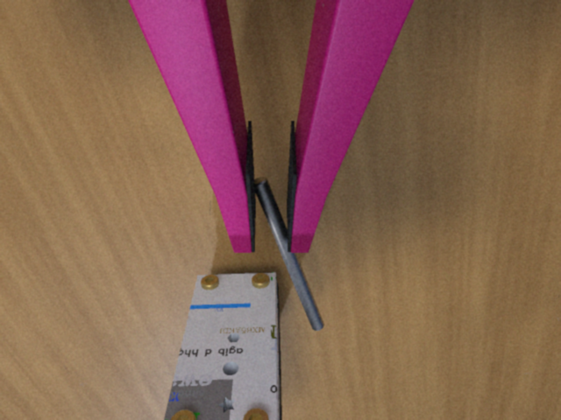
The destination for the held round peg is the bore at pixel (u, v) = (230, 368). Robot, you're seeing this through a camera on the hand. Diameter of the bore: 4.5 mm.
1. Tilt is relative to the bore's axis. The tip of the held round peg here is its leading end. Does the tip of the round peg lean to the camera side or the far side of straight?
It leans to the camera side, by 2°.
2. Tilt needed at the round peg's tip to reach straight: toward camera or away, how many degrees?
Away, 2°
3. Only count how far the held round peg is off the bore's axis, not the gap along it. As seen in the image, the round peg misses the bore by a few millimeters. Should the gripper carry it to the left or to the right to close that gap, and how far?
To the left, 26.7 mm
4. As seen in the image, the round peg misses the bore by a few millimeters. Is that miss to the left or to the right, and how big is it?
To the right, 26.7 mm
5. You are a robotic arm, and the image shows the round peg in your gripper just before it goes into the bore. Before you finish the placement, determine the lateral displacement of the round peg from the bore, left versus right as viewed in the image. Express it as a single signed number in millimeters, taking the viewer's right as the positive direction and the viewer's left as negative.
+26.7 mm
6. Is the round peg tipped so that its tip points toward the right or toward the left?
Its tip points toward the right.
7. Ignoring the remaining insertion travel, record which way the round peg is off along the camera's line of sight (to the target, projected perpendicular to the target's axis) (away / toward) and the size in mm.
Away, 13.2 mm
